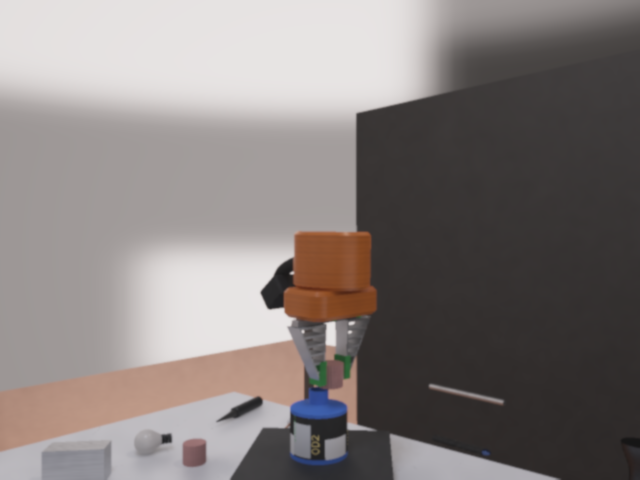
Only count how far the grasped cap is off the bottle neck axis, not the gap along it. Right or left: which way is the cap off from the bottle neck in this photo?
It's off to the right.
